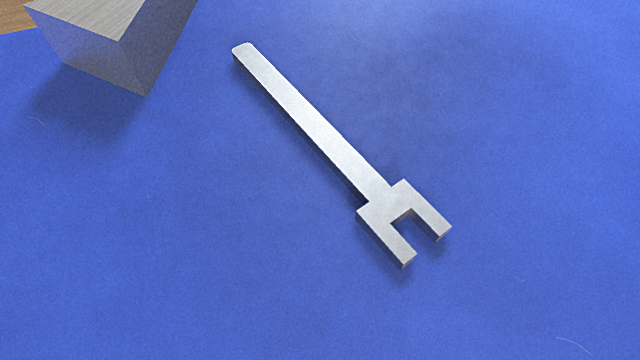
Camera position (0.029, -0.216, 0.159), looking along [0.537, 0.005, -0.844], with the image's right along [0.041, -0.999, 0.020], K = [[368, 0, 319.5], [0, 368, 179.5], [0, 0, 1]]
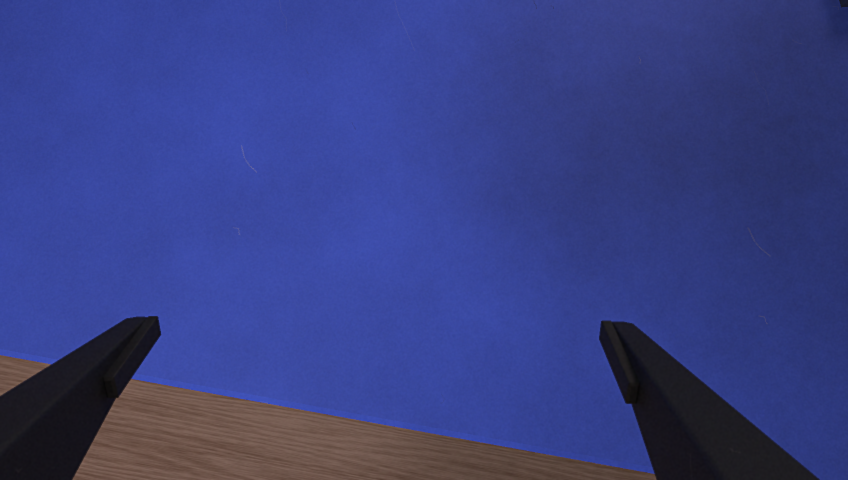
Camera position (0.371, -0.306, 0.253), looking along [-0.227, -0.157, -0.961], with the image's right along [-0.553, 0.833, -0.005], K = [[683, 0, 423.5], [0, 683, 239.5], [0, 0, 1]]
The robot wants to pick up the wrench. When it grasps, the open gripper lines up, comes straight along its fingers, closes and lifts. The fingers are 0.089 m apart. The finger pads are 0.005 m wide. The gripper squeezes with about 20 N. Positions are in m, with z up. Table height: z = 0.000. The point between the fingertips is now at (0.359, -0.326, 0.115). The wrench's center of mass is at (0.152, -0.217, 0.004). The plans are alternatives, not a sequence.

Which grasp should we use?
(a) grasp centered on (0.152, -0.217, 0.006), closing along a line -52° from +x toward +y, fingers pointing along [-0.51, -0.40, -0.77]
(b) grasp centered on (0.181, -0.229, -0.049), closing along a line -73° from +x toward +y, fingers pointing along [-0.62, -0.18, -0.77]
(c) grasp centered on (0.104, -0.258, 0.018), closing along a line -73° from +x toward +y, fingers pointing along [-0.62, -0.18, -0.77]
(a)

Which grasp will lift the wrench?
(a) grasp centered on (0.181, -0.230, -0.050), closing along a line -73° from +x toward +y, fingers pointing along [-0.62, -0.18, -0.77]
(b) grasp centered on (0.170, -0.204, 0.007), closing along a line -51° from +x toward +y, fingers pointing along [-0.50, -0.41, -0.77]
(b)

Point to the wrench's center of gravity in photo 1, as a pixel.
(325, 141)

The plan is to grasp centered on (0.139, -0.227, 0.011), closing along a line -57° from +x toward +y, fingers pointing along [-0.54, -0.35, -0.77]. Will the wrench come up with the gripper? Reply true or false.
false

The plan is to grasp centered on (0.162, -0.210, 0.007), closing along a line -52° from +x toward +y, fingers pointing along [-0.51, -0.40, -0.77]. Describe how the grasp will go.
It's held firmly, and lifts cleanly.
